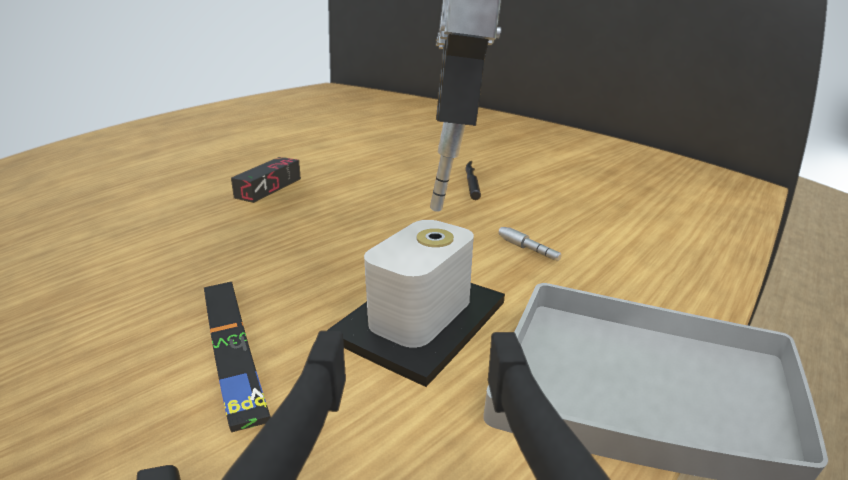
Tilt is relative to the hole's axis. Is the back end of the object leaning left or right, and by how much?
Right, 10°
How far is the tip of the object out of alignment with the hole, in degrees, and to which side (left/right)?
10 degrees, left
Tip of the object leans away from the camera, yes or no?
Yes
